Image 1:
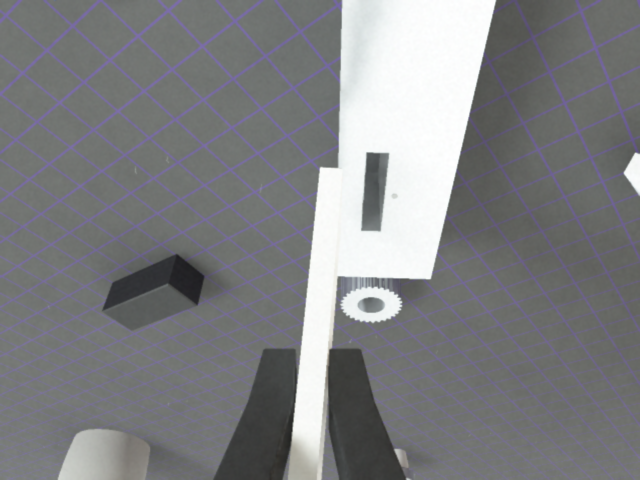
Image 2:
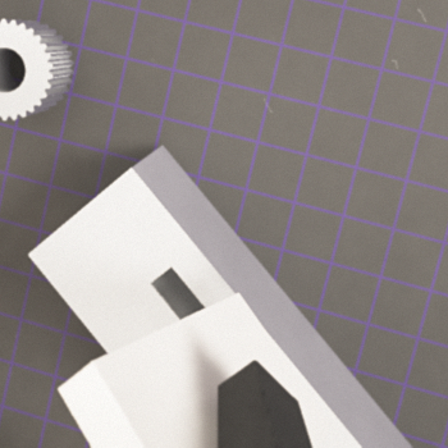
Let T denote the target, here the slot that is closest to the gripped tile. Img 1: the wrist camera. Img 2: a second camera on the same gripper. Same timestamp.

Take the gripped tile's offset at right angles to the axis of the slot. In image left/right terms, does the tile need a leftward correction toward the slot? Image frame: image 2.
Yes

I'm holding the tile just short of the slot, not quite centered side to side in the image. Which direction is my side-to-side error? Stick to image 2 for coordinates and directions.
Rightward.

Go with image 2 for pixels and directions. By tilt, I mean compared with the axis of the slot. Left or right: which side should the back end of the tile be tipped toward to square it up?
Right

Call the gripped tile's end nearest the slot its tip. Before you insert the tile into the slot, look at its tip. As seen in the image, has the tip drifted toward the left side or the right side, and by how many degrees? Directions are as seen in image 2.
The right side, 11 degrees

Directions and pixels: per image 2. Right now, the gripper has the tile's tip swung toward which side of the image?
Right

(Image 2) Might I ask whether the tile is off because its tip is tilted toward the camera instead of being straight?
No

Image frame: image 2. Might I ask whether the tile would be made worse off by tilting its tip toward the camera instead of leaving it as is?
No

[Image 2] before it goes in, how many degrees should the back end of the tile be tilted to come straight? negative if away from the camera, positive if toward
-12°
